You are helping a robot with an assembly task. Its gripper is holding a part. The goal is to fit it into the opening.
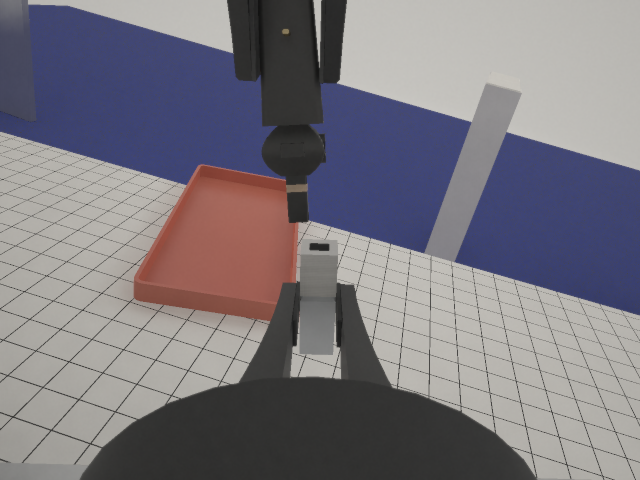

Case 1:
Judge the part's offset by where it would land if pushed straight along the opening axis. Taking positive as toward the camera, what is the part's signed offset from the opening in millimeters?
-1.0 mm

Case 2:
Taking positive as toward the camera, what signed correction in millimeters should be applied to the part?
+1.0 mm

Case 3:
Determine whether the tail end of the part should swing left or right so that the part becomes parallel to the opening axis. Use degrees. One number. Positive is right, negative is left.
4

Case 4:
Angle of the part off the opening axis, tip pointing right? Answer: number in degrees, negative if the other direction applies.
4

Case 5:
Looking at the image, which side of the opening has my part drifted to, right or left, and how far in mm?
Left, 6.5 mm

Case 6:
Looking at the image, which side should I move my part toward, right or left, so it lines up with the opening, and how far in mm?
Right, 6.5 mm

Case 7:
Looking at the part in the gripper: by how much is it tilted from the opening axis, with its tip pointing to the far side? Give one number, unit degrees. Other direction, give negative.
-13

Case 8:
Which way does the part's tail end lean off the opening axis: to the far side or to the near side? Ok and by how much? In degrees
Far side, 13°
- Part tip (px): (299, 221)
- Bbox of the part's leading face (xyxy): [288, 218, 309, 223]
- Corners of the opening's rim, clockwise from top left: (309, 243), (329, 243), (329, 251), (309, 250)
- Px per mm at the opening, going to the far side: 1.6
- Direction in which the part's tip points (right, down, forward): [0.05, 0.96, 0.26]
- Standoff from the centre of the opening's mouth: 8.5 mm
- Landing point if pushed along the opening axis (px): (298, 245)
